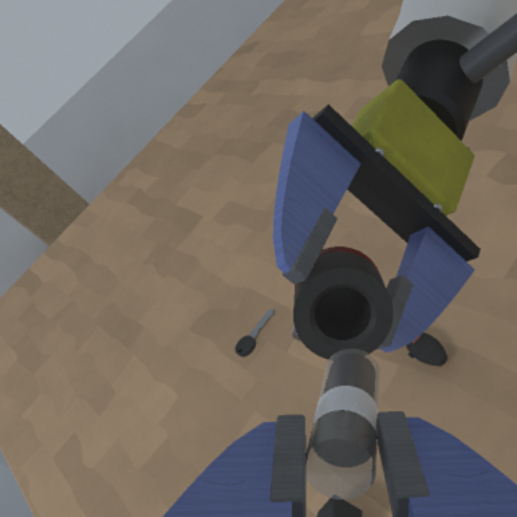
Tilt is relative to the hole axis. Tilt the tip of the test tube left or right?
Left
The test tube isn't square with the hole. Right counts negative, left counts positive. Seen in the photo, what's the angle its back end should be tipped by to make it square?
-8°
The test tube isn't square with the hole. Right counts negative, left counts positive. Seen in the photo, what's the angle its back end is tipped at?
8°
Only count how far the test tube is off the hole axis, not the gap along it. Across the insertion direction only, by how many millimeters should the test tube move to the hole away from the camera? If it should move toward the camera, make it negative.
-6 mm
